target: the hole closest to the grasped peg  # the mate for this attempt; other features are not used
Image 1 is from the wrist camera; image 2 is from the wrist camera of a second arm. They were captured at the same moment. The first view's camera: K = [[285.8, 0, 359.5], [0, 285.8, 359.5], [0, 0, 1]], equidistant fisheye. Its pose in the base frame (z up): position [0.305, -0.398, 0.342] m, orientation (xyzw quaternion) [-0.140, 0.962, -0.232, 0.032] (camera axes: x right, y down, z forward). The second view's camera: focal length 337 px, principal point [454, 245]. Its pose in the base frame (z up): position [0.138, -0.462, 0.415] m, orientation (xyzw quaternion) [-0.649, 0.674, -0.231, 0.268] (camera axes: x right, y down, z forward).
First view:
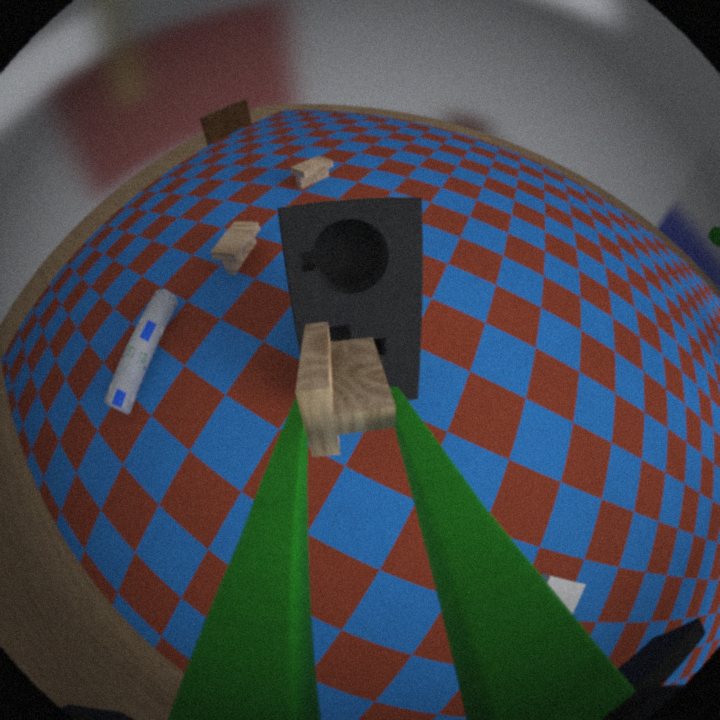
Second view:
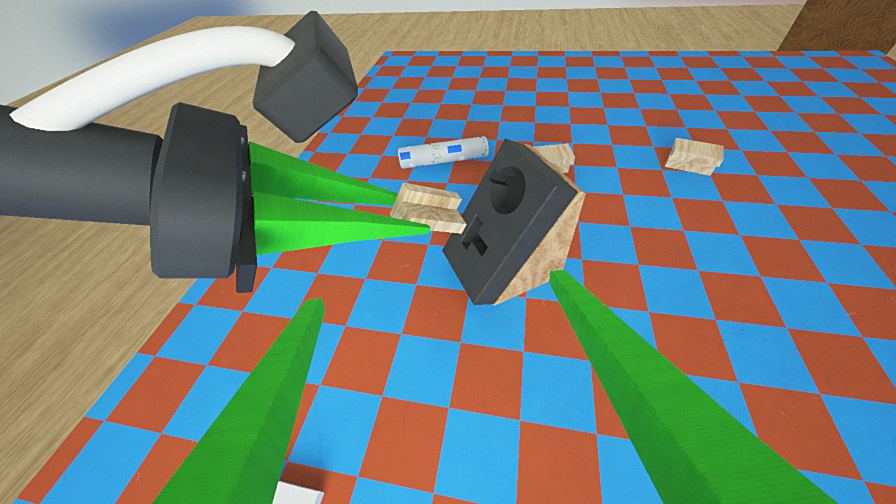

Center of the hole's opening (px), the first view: [357, 350]
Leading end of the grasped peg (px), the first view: [341, 349]
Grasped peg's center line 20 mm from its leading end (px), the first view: [344, 374]
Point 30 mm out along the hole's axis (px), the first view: [364, 381]
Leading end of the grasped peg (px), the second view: [456, 217]
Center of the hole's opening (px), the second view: [475, 240]
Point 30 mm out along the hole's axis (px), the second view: [446, 237]
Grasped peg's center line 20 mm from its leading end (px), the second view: [435, 214]
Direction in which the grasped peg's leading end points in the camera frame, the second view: [0.80, 0.06, 0.60]
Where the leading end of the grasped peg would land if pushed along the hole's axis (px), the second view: [478, 220]
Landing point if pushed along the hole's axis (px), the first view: [339, 328]
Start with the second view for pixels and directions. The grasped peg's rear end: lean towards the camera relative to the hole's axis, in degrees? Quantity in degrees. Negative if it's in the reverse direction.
0
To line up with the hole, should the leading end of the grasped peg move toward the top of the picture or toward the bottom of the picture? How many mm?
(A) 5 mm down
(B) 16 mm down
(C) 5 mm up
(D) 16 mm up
B
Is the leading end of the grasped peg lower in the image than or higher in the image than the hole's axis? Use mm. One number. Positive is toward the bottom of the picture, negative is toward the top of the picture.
-16
